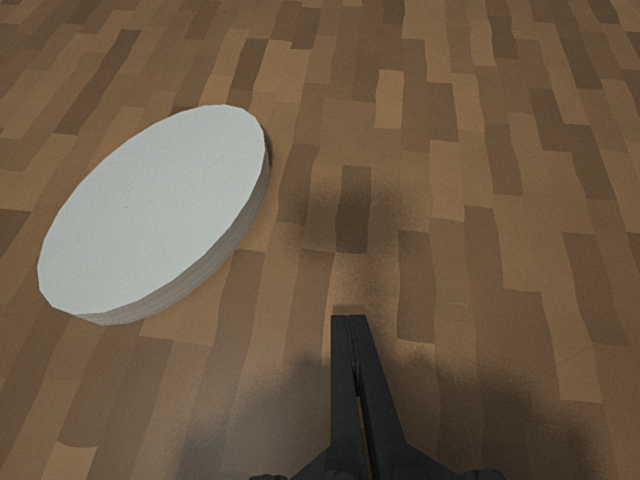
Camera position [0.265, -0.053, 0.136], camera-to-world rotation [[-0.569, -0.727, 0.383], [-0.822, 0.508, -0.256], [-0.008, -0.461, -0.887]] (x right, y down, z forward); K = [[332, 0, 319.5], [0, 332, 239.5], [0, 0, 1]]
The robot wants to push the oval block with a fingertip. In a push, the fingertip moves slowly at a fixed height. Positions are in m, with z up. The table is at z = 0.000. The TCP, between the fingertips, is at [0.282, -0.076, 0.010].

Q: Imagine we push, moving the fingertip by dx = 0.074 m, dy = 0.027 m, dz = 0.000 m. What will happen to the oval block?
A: It slides along with almost no turn.
